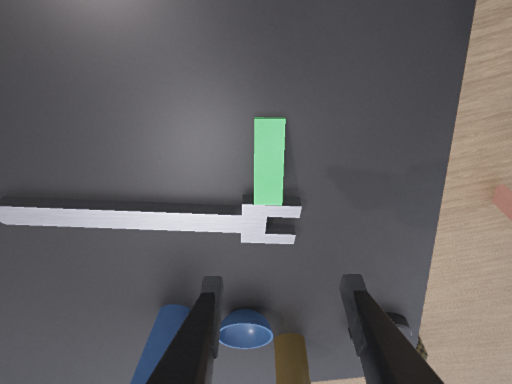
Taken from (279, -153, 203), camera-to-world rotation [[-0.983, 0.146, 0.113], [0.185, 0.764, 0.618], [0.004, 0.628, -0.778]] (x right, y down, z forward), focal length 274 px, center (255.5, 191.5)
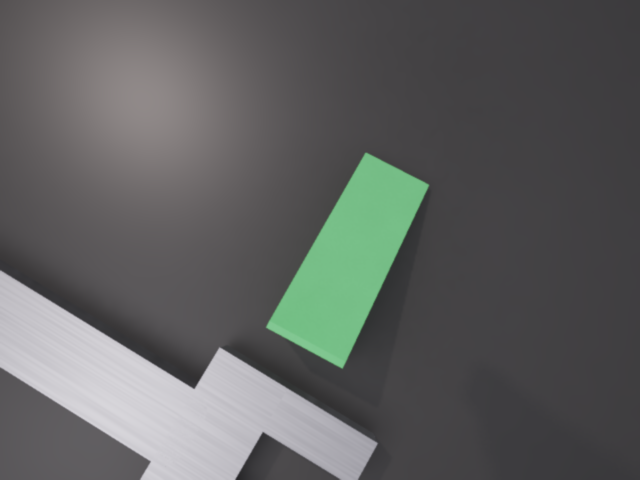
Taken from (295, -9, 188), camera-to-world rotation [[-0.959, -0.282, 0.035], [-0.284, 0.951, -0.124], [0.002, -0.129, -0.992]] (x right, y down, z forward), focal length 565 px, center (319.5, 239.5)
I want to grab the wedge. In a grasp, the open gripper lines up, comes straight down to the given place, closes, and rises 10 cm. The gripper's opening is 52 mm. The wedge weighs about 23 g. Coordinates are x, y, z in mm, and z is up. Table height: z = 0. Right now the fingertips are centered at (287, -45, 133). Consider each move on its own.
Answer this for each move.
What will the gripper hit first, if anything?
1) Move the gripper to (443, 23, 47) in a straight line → Nothing
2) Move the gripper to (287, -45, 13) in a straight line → Nothing
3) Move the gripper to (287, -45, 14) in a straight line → Nothing
